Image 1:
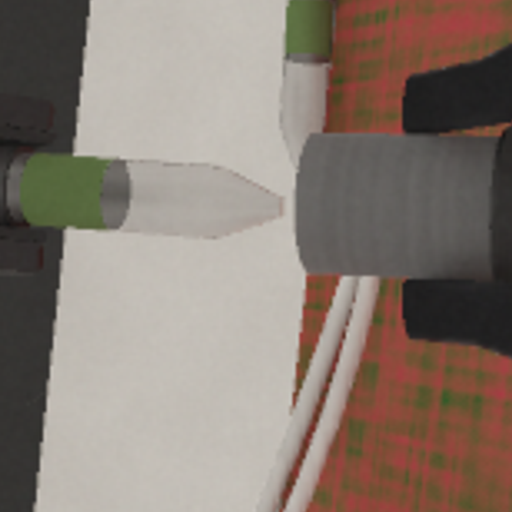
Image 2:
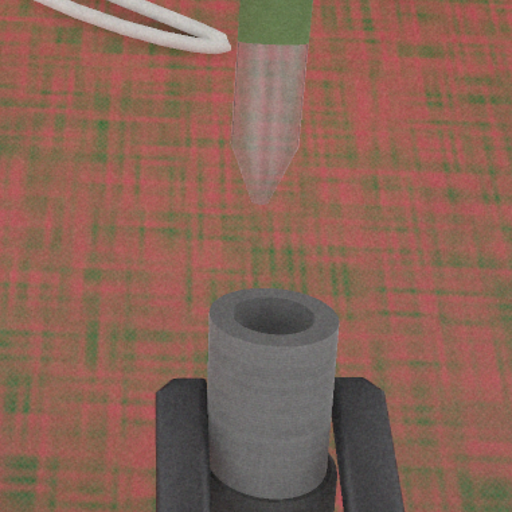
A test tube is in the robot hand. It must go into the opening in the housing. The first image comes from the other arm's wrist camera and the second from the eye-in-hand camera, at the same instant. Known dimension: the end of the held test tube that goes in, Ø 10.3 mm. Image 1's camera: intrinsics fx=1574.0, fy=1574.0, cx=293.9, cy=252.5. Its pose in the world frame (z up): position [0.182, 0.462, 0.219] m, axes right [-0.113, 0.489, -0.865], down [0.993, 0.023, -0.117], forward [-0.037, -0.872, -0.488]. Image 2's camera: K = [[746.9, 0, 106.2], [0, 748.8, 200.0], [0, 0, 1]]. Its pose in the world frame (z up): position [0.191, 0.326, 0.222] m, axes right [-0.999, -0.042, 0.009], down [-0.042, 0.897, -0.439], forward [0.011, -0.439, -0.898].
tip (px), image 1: (282, 207)
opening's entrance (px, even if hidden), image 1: (313, 203)
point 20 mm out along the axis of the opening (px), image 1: (161, 198)
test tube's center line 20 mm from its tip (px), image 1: (147, 197)
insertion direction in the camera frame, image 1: [0.96, 0.04, -0.28]
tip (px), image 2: (259, 202)
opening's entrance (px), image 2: (273, 314)
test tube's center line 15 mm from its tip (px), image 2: (267, 107)
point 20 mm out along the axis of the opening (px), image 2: (280, 174)
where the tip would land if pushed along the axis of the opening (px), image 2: (257, 260)
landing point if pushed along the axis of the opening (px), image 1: (351, 209)
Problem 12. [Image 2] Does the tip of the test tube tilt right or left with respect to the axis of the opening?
left
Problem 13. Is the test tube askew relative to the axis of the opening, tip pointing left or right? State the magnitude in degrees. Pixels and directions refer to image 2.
1.9 degrees left
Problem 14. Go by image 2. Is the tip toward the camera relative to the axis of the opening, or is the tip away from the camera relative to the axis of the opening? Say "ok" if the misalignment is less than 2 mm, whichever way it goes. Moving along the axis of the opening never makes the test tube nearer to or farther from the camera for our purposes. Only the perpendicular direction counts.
away
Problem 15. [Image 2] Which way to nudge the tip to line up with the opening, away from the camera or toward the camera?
toward
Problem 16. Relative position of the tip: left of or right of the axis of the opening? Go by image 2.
left
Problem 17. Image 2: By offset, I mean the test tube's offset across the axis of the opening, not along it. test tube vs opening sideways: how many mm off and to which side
3 mm, left
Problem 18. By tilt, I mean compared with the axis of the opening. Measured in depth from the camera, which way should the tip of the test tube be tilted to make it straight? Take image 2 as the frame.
Away from the camera
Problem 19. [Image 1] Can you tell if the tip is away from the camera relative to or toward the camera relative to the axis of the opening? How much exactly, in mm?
19 mm away
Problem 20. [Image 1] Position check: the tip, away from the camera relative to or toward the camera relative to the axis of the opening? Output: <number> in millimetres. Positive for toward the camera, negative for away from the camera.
-19
